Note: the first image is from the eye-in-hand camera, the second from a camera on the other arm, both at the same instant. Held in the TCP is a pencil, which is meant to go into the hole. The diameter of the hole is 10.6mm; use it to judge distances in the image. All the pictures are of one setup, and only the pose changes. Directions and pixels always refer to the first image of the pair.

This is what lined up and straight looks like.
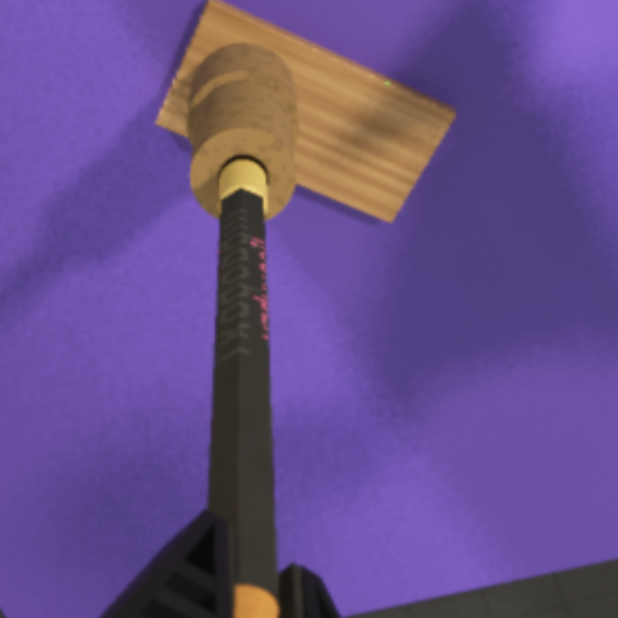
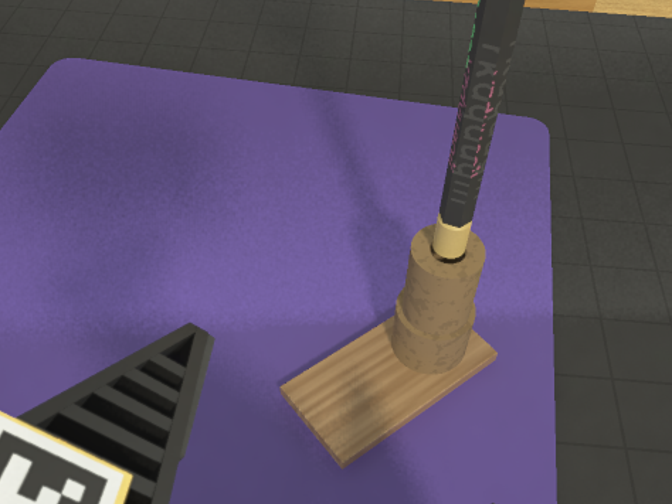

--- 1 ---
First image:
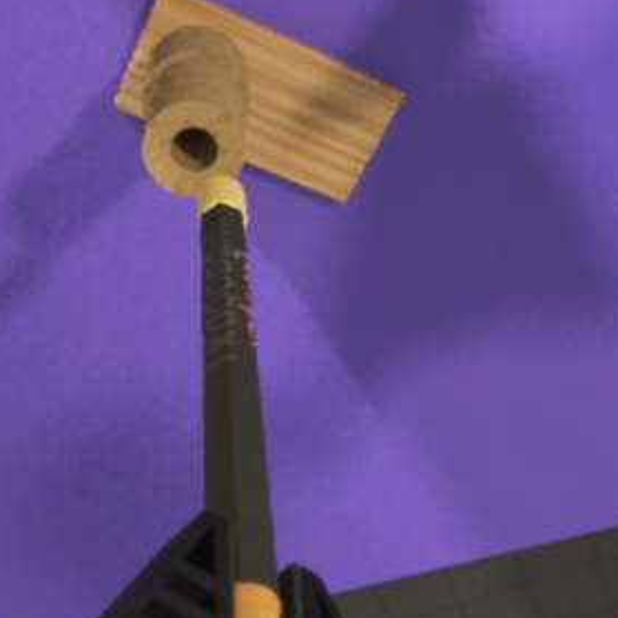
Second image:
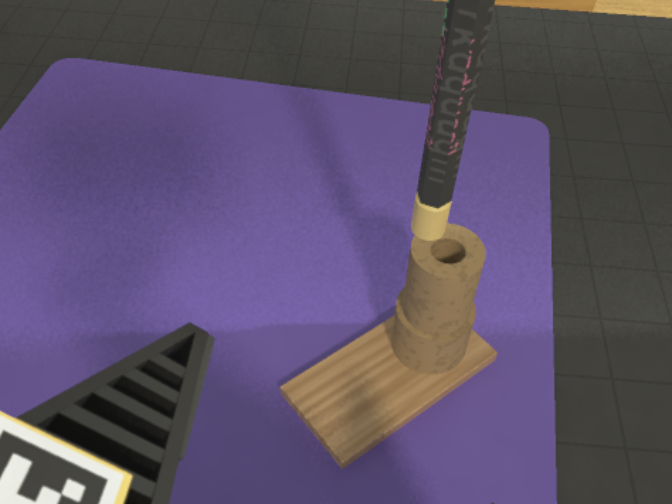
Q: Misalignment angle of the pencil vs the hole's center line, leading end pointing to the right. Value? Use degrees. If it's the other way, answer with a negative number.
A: -1
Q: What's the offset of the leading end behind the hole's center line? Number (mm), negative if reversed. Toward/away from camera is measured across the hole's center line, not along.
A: 5.4
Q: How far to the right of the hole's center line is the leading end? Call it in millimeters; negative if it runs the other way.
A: 6.3
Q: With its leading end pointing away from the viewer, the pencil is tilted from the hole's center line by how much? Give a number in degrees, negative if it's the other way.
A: 1
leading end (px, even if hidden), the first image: [221, 195]
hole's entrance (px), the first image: [193, 150]

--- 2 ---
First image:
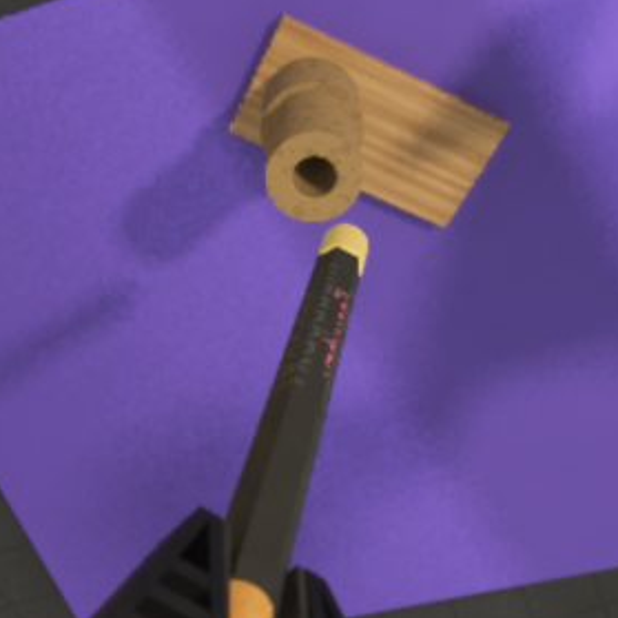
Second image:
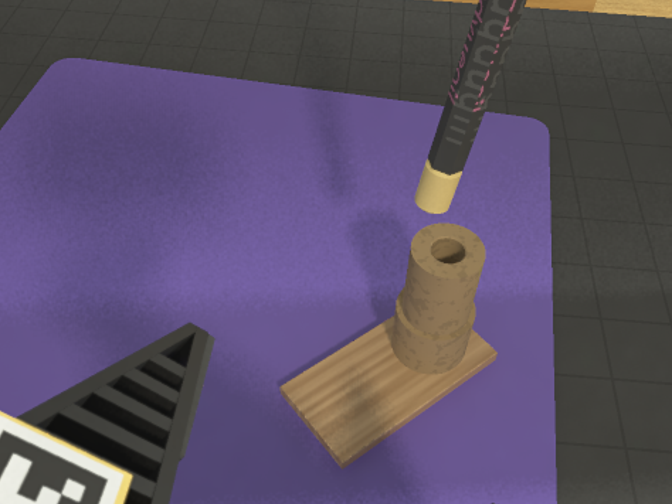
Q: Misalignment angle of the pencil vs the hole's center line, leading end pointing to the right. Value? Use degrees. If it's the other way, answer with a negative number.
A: 8
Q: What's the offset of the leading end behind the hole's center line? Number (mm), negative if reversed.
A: 6.5
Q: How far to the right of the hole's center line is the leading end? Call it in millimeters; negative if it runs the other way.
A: 6.1
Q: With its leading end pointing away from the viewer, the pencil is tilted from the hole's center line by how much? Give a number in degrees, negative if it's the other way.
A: 6
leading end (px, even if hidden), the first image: [345, 243]
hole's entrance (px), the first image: [314, 178]

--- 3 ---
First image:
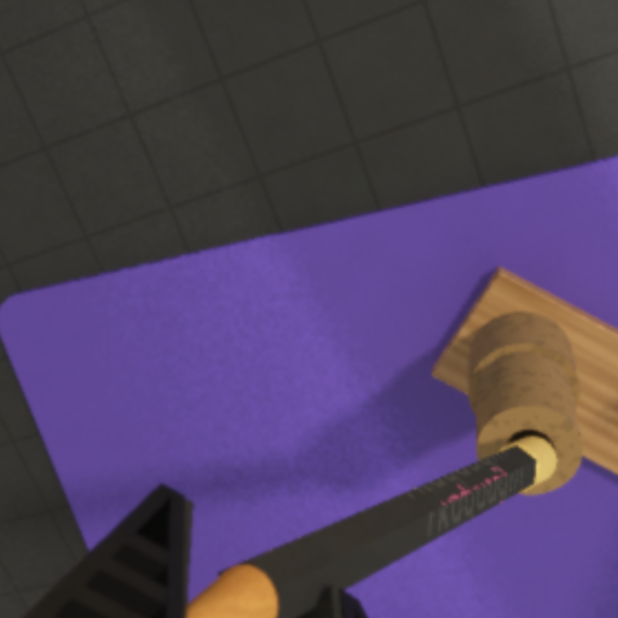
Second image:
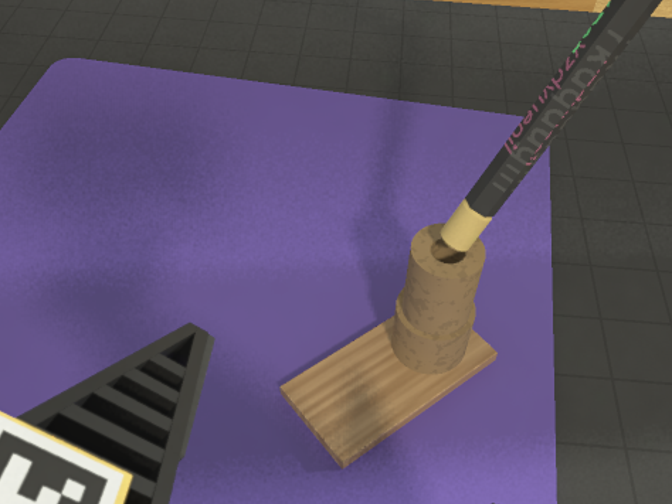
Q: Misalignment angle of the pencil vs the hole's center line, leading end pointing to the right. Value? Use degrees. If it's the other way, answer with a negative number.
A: 17
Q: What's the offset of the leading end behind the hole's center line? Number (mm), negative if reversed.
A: -0.9
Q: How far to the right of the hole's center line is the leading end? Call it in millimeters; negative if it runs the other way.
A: 1.2
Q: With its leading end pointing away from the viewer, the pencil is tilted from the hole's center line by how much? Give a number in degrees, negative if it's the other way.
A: 23
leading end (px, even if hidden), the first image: [534, 458]
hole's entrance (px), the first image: [528, 451]

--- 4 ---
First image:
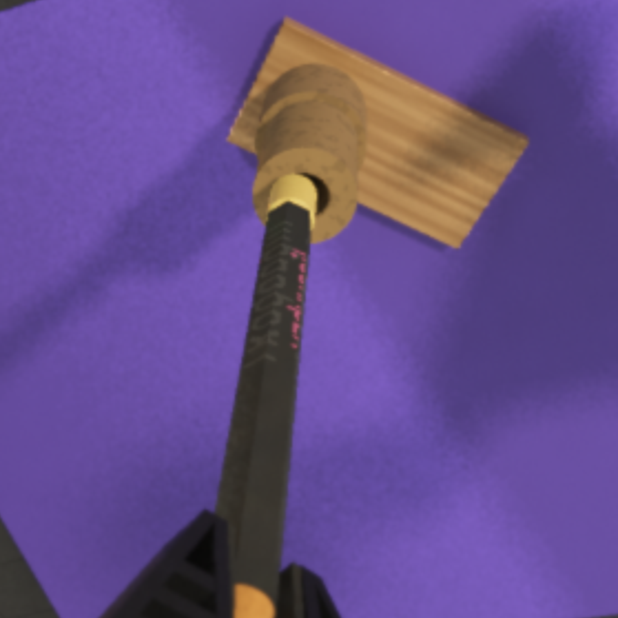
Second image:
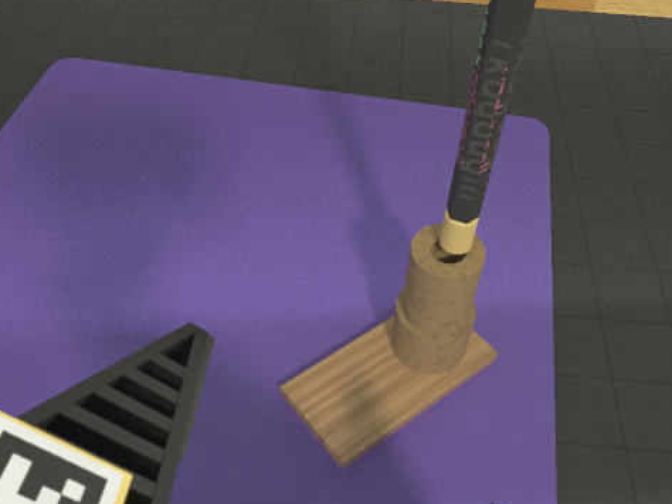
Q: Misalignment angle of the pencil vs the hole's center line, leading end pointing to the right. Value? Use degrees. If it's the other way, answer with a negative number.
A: 0
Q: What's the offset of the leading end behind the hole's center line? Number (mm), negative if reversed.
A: -0.9
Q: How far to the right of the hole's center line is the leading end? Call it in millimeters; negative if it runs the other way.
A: -2.4
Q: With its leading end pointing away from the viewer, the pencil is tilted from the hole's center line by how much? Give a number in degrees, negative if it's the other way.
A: 0
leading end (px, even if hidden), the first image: [293, 193]
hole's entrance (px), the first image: [304, 197]
